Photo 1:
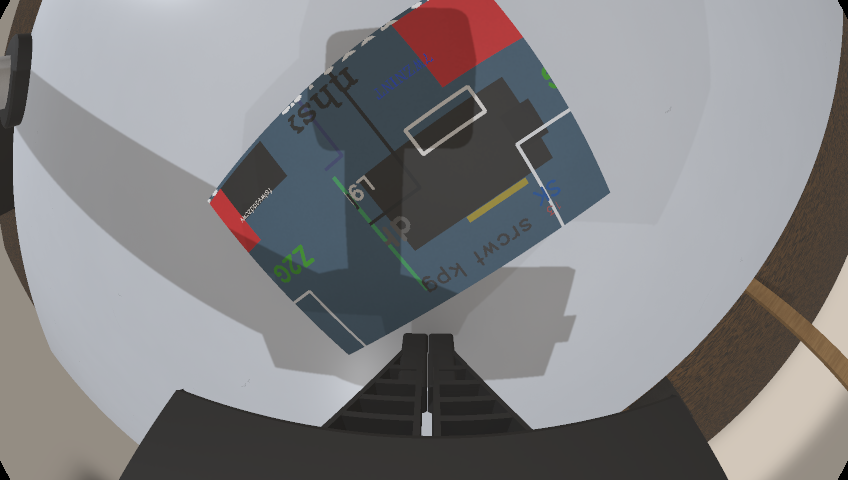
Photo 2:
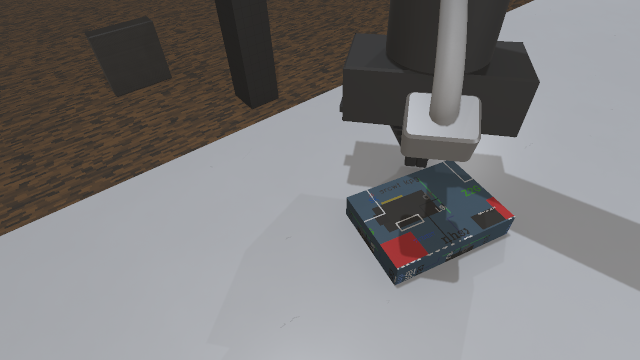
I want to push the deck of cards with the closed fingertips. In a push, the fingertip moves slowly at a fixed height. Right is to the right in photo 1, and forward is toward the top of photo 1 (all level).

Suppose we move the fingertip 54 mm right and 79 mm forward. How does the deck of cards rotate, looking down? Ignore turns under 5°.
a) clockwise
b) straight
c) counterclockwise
c

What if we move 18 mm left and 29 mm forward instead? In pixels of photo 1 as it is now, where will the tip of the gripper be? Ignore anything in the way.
[375, 282]

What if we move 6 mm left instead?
[412, 347]
